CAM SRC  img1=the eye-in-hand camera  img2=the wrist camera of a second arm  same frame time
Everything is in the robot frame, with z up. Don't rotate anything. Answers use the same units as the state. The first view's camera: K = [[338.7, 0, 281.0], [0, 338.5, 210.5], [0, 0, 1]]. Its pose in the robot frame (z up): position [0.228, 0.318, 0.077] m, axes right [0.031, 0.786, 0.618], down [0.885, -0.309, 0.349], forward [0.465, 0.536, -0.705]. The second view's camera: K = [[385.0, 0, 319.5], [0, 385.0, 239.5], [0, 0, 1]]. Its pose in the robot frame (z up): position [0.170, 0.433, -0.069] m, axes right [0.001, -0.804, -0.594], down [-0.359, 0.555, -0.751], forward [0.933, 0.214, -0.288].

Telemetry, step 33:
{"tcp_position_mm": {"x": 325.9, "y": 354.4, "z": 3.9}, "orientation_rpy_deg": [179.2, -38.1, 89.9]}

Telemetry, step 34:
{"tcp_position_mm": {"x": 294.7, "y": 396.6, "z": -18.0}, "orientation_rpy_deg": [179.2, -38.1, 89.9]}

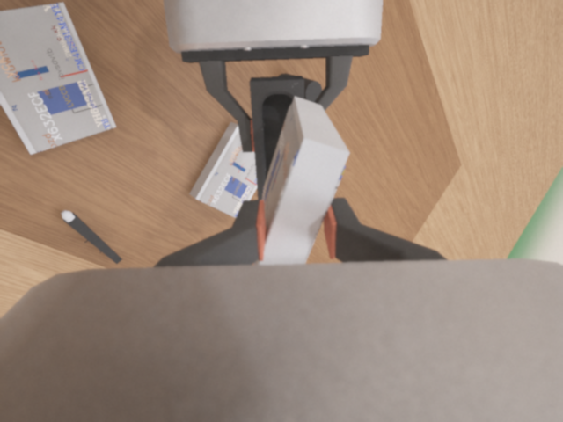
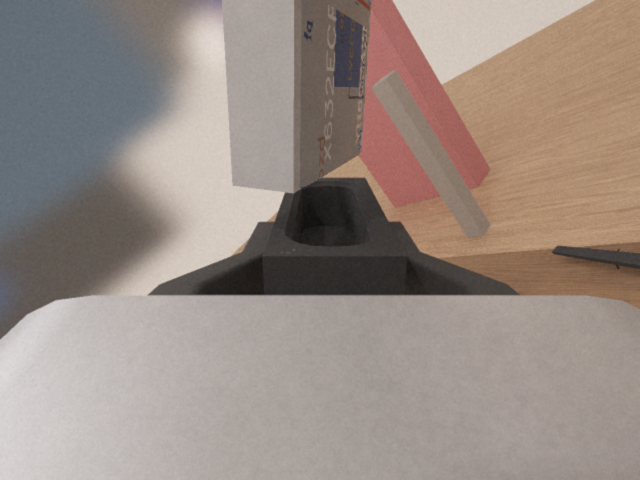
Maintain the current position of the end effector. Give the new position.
{"x": 294.7, "y": 396.6, "z": -18.0}

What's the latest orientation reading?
[179.2, -38.1, 89.9]
